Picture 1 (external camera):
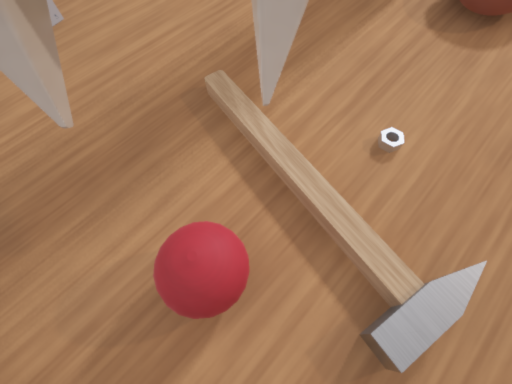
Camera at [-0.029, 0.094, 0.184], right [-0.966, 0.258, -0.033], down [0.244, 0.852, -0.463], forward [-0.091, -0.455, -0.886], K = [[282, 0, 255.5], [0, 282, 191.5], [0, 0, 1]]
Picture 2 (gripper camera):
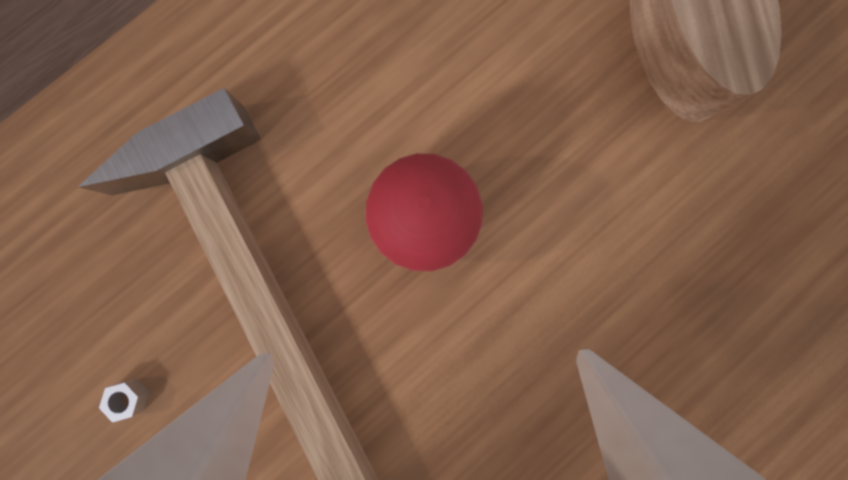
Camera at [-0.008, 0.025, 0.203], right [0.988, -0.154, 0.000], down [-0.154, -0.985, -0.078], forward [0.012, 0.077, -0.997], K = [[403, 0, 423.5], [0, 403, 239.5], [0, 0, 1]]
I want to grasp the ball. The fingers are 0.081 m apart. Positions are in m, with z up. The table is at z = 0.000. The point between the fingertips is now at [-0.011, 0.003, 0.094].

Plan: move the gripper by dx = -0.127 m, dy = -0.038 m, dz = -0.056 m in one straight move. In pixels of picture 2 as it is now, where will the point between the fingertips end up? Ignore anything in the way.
[120, 473]

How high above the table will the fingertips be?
0.038 m

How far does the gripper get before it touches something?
All the way

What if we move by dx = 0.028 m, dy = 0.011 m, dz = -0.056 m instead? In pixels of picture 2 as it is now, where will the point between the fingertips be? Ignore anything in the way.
[488, 290]

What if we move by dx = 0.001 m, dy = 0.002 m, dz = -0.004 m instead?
[427, 345]

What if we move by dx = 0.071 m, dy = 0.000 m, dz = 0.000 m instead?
[688, 314]

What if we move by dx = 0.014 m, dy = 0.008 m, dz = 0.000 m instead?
[471, 318]
